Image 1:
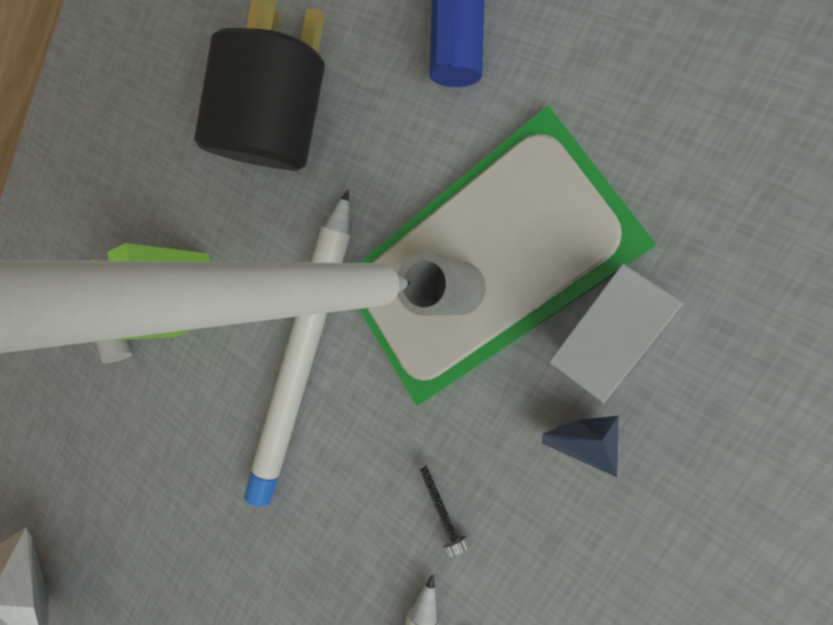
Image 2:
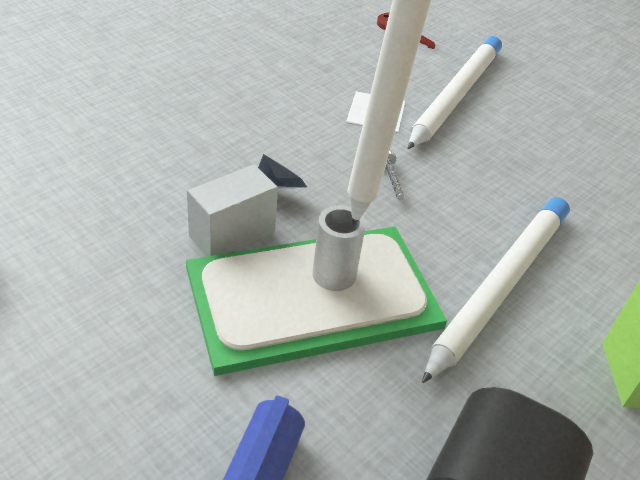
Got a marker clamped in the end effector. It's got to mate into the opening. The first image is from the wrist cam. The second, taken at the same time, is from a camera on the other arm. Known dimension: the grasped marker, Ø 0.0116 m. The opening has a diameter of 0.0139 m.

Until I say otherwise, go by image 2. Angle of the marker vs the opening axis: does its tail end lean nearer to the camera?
no
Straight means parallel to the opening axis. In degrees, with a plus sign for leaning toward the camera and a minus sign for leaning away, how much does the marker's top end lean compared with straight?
-4°
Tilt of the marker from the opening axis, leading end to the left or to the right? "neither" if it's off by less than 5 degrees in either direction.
neither
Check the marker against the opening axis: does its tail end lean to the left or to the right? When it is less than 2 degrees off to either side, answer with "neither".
right
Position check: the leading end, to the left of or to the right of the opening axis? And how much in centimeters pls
right, 0.48 cm
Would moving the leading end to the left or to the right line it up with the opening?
left
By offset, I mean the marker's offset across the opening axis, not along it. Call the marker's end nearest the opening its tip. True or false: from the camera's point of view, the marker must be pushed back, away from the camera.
True
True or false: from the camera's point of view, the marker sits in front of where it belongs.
True
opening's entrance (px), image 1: x=424, y=284
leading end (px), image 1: x=408, y=282
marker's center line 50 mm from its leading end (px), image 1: x=301, y=289
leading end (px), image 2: x=354, y=224
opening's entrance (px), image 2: x=342, y=221
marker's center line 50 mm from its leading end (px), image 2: x=381, y=117
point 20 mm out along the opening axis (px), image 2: x=348, y=182
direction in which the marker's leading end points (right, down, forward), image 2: [-0.16, 0.74, 0.65]
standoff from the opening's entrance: 0.02 cm
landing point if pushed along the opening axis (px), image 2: x=354, y=225
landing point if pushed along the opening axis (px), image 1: x=408, y=282
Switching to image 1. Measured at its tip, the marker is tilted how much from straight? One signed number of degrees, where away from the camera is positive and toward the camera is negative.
-3°
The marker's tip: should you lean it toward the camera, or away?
away
